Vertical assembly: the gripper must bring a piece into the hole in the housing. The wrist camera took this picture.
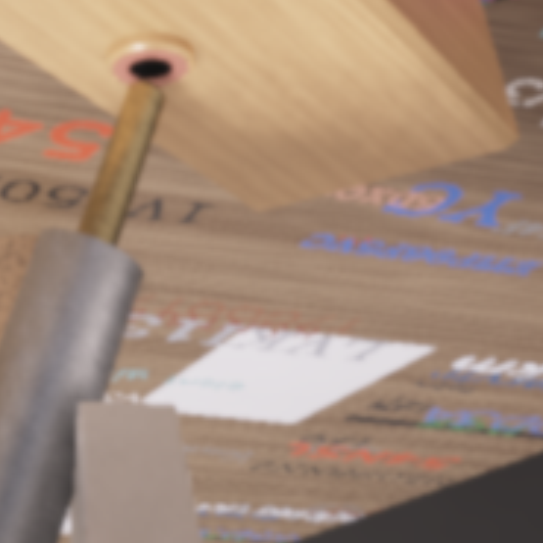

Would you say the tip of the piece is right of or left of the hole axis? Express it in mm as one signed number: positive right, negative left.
0

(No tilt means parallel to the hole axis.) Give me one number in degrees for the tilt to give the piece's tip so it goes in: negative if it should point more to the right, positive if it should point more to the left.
+21°

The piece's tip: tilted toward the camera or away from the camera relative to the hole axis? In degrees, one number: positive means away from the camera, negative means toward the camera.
-1

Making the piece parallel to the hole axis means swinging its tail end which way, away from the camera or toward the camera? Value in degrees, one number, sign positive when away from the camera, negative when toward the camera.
-1

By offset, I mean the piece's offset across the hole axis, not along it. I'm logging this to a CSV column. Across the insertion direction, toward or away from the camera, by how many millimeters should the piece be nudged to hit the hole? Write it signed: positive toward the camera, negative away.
1

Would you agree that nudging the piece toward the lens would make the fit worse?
No
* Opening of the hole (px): (150, 68)
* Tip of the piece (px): (148, 87)
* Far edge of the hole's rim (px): (151, 79)
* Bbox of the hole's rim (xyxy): [127, 57, 173, 79]
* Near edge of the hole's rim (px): (149, 57)
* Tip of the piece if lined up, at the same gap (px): (151, 82)
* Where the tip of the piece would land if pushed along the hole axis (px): (147, 73)
